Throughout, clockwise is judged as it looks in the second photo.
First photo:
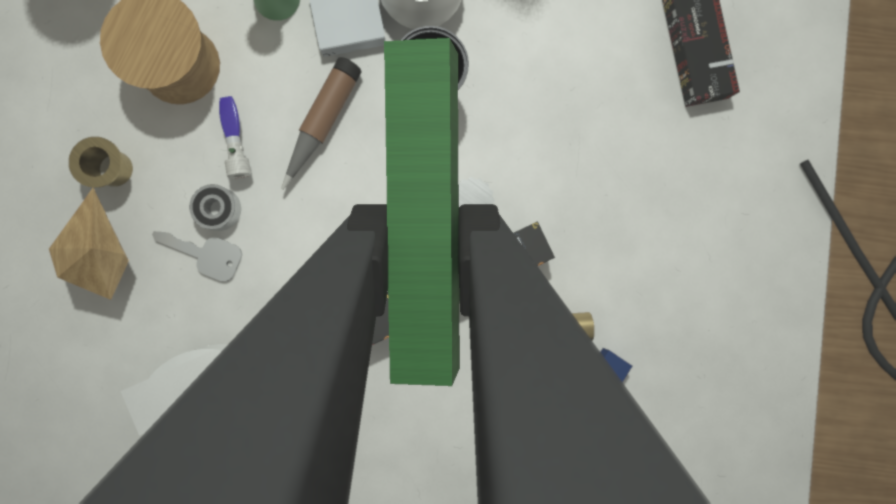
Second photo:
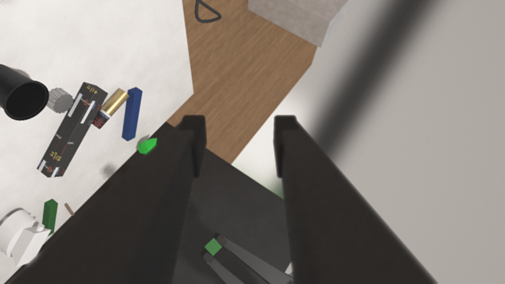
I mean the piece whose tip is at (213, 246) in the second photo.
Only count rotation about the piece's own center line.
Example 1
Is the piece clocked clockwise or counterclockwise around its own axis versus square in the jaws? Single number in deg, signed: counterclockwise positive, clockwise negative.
-8
